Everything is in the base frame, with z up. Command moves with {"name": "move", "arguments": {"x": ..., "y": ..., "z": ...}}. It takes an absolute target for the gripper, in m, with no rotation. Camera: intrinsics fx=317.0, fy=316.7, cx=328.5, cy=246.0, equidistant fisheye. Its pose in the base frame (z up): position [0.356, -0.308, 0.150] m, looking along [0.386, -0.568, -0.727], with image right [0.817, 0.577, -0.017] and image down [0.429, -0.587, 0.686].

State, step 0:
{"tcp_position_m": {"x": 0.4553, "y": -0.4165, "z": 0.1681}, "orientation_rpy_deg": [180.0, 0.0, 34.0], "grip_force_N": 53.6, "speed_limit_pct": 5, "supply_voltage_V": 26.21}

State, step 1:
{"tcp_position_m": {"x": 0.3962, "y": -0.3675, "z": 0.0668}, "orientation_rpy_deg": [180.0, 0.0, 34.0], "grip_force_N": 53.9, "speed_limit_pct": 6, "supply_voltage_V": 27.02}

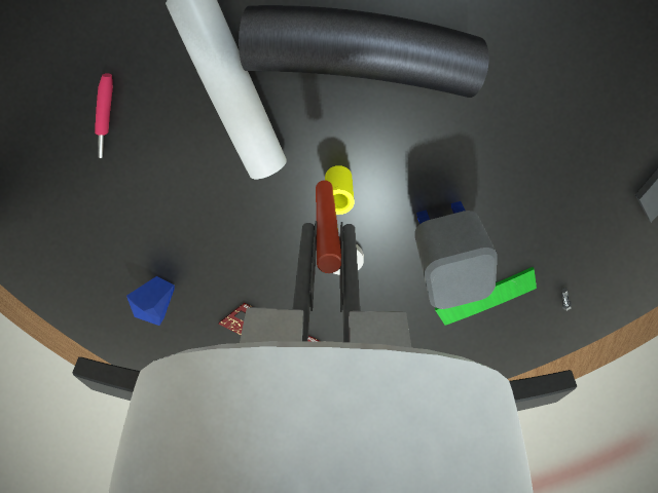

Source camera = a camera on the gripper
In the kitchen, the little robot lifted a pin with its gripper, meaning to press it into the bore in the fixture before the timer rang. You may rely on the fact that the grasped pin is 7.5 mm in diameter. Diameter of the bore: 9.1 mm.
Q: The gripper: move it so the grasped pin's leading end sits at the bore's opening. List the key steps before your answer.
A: Now at {"x": 0.3962, "y": -0.3675, "z": 0.0668}
Move by {"x": 0.0134, "y": -0.0072, "z": -0.0081}
x: 0.3962 + 0.0134 = 0.4096
y: -0.3675 - 0.0072 = -0.3747
z: 0.0668 - 0.0081 = 0.0587
=> {"name": "move", "arguments": {"x": 0.4096, "y": -0.3747, "z": 0.0587}}

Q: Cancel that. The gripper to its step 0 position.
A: {"name": "move", "arguments": {"x": 0.4553, "y": -0.4165, "z": 0.1681}}
